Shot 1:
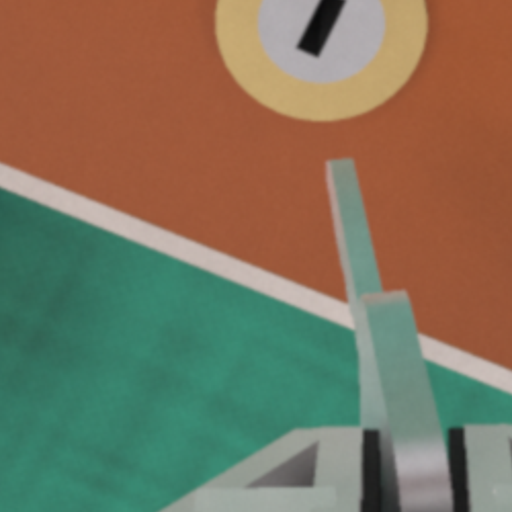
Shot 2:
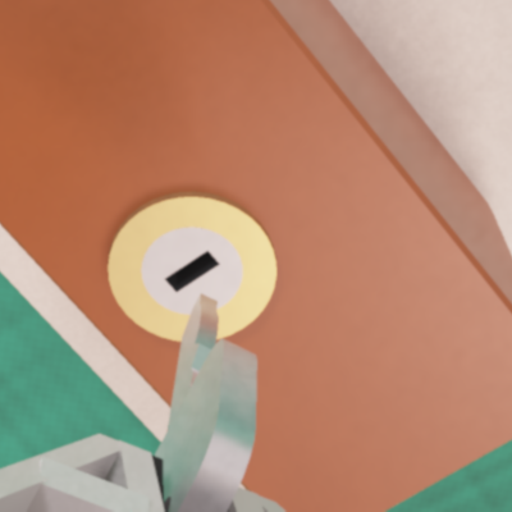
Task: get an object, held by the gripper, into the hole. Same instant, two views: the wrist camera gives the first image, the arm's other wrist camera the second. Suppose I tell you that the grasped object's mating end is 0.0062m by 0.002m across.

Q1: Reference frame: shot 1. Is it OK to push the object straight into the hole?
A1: Not yet. Swing the object's rear end 8° left and 8° towards the camera, pivoting on its tip. Roll it 27° clockwise, as seen from its rear end. Shift the object 0.0021 m left and 0.0066 m towards the camera. Then slide it straight in.
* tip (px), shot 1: (337, 169)
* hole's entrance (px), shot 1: (321, 24)
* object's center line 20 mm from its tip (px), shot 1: (369, 324)
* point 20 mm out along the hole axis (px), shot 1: (315, 111)
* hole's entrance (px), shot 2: (192, 271)
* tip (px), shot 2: (205, 304)
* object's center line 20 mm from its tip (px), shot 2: (194, 393)
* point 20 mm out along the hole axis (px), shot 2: (190, 374)
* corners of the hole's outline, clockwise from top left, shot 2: (164, 278), (207, 250), (220, 264), (176, 292)
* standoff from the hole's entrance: 0.0172 m
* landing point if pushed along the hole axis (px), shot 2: (204, 222)
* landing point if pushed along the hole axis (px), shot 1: (340, 88)
